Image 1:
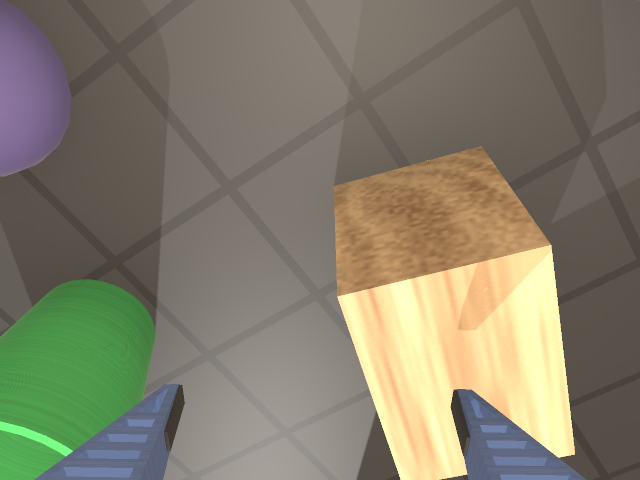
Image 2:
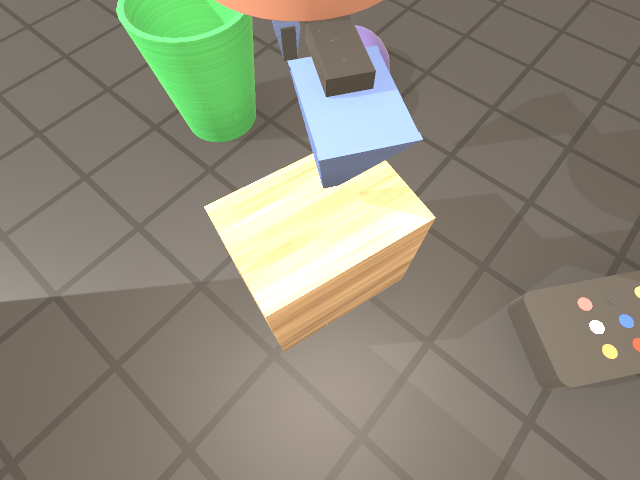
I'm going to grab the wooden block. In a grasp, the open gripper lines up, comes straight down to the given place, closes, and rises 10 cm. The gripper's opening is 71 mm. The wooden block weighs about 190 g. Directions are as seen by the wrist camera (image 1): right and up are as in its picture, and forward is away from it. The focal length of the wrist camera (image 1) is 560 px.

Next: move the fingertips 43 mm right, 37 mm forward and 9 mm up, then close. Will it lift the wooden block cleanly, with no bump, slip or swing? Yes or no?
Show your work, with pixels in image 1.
Open fingertips: (341, 335) and (556, 339)
Their height above the table: 47 mm
Way in: clear.
The fingers overlap it by 25 mm from their tips.
Width at the pads: 60 mm
Once gripped, the pads press on it about 15° from head-on.
Weight: about 190 g
Center of mass: (444, 308), 6 mm horizontally from the middle of where it's gripped
The pads can hold that.
Answer: Yes

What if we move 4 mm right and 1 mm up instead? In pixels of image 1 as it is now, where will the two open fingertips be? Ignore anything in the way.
(199, 388) and (467, 393)
